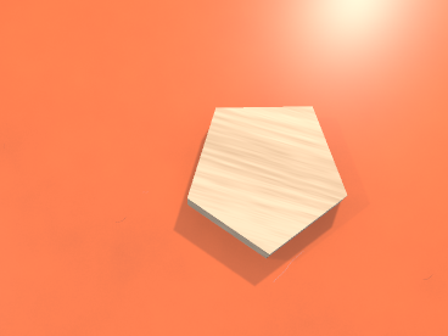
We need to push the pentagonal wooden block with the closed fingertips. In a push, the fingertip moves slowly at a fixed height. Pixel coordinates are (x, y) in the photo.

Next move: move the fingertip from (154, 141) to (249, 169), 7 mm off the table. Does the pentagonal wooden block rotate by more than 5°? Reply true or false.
false
